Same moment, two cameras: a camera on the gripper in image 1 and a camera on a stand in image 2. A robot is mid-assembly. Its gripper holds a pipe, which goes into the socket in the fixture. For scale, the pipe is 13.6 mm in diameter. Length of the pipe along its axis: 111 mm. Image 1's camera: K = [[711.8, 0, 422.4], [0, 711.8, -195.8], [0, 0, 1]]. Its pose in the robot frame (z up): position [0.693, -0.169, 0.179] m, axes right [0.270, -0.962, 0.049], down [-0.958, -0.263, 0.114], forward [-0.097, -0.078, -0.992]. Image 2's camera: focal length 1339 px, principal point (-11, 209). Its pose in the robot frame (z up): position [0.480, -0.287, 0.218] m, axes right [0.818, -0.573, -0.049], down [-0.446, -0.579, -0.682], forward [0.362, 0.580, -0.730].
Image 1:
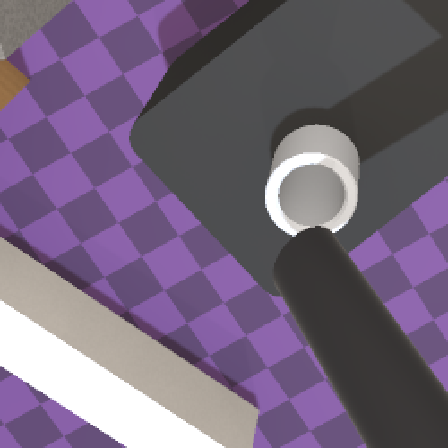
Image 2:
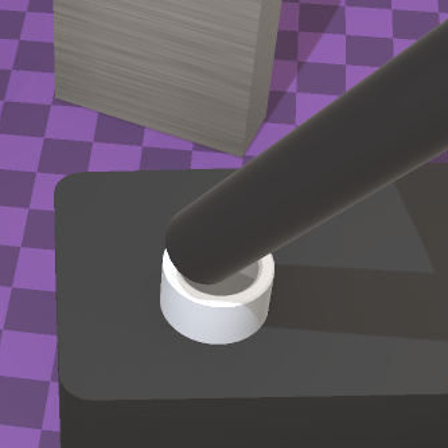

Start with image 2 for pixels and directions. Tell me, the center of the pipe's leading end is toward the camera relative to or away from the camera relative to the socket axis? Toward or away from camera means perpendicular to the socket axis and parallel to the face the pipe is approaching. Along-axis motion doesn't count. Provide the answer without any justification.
toward
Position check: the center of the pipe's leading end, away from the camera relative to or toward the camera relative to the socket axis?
toward
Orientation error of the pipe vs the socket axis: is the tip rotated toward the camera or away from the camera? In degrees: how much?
away, 19°
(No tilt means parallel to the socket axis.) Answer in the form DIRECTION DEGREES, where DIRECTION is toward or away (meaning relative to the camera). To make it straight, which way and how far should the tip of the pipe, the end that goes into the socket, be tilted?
toward 19
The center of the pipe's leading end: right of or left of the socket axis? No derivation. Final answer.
left
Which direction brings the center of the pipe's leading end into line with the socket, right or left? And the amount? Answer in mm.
right, 3 mm
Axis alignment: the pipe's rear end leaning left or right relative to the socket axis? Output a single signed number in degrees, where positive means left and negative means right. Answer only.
-26
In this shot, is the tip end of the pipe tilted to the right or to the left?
It's tilted to the left.
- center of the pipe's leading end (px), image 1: (305, 260)
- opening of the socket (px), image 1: (311, 197)
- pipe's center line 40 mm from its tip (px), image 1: (418, 436)
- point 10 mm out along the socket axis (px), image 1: (305, 231)
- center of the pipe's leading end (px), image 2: (202, 245)
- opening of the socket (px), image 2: (218, 262)
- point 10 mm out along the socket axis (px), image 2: (223, 224)
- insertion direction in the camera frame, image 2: [0.05, 0.68, 0.73]
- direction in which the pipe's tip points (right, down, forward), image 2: [-0.33, 0.33, 0.89]
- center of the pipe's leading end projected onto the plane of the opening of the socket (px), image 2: (198, 283)
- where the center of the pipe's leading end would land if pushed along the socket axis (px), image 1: (311, 224)
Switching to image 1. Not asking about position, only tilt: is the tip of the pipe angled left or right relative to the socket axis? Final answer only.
left
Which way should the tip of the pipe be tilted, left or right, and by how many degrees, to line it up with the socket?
Right, 31 degrees
